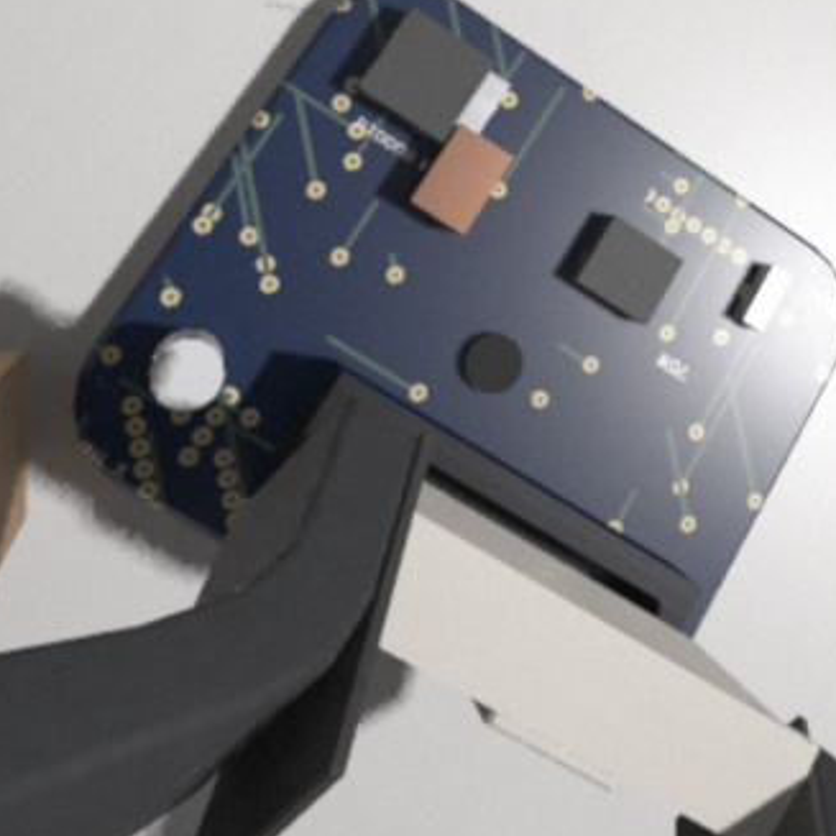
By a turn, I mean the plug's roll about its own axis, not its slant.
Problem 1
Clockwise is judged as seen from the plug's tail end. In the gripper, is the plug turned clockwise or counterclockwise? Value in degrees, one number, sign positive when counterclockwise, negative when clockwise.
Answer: 6

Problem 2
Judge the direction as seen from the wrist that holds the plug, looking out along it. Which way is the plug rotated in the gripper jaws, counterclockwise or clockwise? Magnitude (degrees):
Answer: 6 degrees counterclockwise

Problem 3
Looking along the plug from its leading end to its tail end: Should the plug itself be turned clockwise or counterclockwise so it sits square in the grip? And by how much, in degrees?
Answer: 6 degrees counterclockwise

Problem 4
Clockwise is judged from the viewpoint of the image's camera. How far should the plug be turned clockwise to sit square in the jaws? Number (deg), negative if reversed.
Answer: 6
